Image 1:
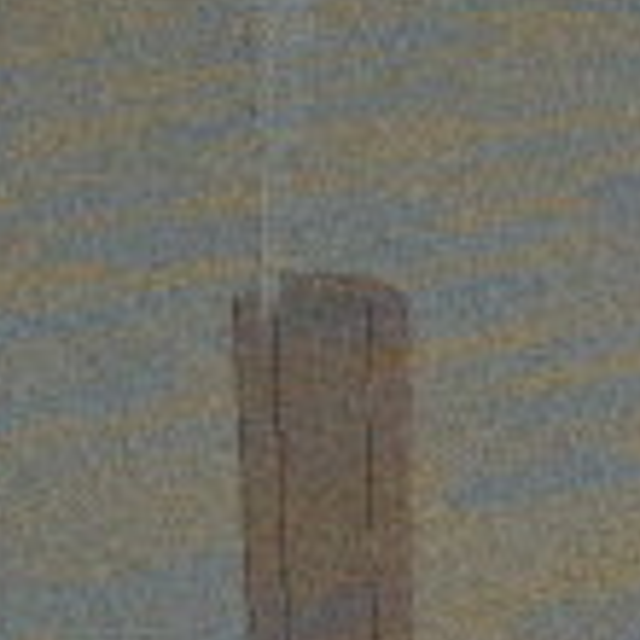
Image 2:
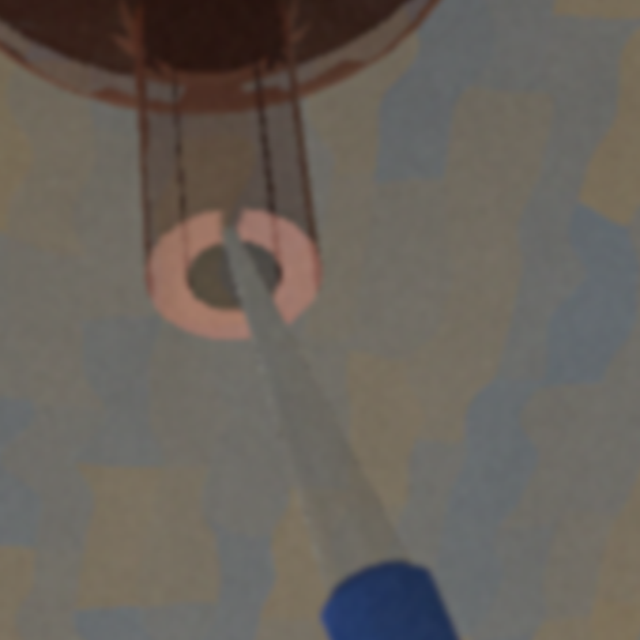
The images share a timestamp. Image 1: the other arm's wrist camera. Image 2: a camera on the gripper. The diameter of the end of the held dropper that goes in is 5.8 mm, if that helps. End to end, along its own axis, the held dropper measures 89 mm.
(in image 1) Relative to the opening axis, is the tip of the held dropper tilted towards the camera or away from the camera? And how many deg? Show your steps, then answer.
If it were straight, the held dropper would be seen about 66° from end-on
It's seen about 86° from end-on
Its rear end leans 86 - 66 = 20° away from the camera, so its tip points towards the camera
Final answer: towards, 20°

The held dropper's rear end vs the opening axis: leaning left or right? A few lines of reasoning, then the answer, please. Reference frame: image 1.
Tip at [267, 316]
10 mm back along its center line: [273, 173]
If it were straight, that would be at [262, 182]
The difference has a component of 11.0 px right
At about 14.76 px/mm, that's 11.0 / 14.76 = 0.7 mm
Its rear end leans asin(0.7 / 10) = 4° that way, so its tip points left
Final answer: right

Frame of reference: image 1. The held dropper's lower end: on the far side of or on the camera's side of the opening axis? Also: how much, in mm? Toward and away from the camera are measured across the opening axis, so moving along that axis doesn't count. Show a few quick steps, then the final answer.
Image 1: tip at [267, 316], opening at [321, 305]
Image 2: tip at [228, 231], opening at [234, 276]
Let g be the gap along the axis, d the offset away from image 1's camera, and s the offset to the right in image 1
s ≈ -3.7 mm
In image 1 it looks -0.7 mm out along the axis: 0.92 g + 0.4 d = -0.7
In image 2 it looks -0.1 mm across the axis (right is positive): 0.84 d - 0.54 s = -0.1
Solving: g = 0.3 mm, d = -2.5 mm
Final answer: camera's side, 2.5 mm
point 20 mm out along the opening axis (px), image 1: [313, 33]
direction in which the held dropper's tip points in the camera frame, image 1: [-0.07, 0.99, 0.14]
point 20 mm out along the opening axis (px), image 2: [253, 486]
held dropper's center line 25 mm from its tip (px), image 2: [353, 538]
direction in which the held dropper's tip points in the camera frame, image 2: [-0.37, -0.83, 0.41]
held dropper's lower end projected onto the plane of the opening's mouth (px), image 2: [228, 228]
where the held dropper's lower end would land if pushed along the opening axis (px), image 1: [268, 321]

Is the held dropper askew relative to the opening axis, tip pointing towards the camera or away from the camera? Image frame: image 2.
towards

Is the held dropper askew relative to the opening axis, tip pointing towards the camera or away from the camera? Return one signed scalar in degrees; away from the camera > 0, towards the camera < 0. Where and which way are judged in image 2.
-15

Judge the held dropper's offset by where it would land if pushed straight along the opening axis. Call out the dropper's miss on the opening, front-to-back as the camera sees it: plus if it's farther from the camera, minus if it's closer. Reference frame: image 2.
-4.5 mm

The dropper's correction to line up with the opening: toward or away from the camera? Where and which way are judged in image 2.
Away
